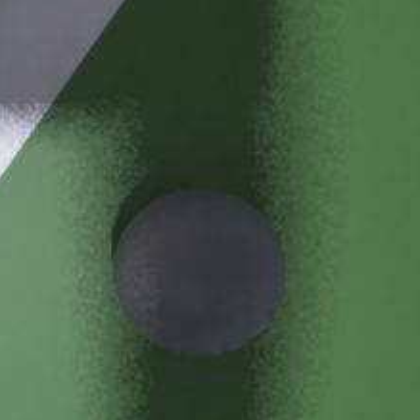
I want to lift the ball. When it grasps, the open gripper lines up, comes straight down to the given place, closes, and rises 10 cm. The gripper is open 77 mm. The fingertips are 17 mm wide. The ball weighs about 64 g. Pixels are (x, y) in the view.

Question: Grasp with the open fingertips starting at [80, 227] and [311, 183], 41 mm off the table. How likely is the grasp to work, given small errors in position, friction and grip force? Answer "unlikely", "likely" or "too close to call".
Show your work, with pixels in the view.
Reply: Way in: clear.
The fingers overlap it by 12 mm from their tips.
They meet a corner or a slope.
That's too steep for friction to hold.
Answer: unlikely
